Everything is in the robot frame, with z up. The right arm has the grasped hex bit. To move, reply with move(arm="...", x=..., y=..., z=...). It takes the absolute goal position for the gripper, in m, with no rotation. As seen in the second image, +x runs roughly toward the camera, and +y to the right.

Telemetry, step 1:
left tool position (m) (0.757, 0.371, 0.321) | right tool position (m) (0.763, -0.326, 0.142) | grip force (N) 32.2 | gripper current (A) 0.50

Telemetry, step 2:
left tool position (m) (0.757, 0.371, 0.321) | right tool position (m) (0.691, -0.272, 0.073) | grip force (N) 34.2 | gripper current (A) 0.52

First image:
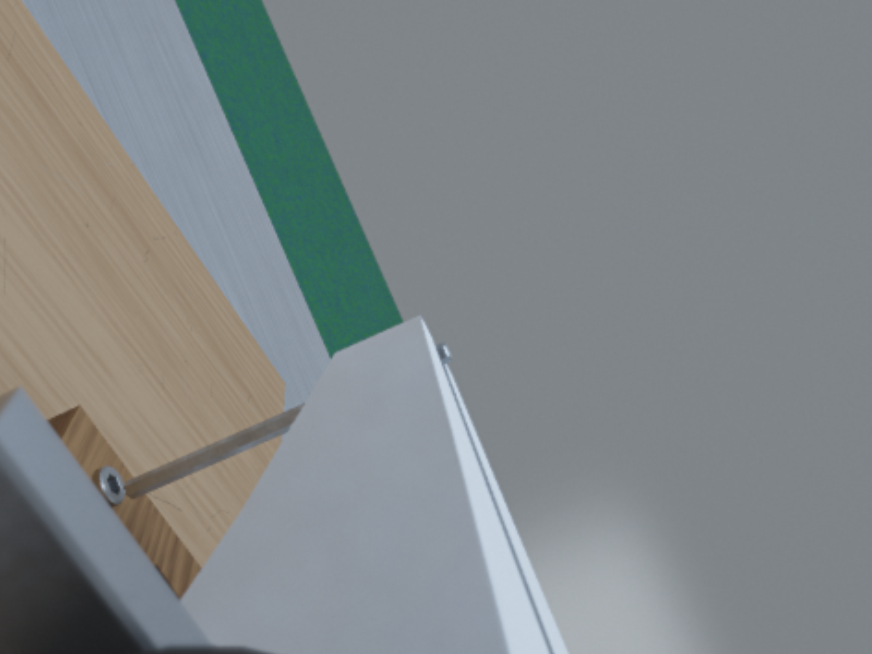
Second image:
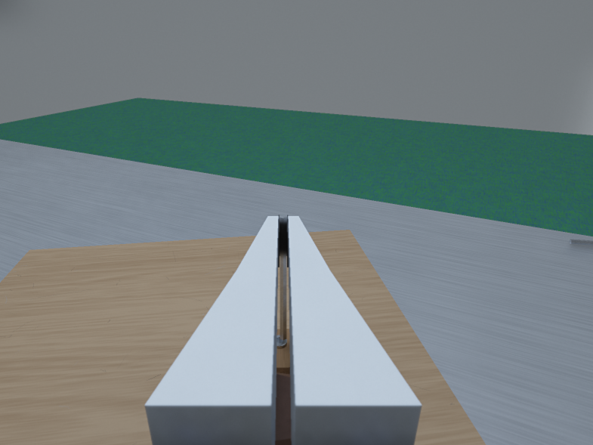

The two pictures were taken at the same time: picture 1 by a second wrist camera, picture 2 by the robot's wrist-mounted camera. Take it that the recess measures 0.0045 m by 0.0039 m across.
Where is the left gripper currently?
(0.757, 0.371, 0.321)
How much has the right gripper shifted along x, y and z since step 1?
(-0.072, 0.054, -0.069)
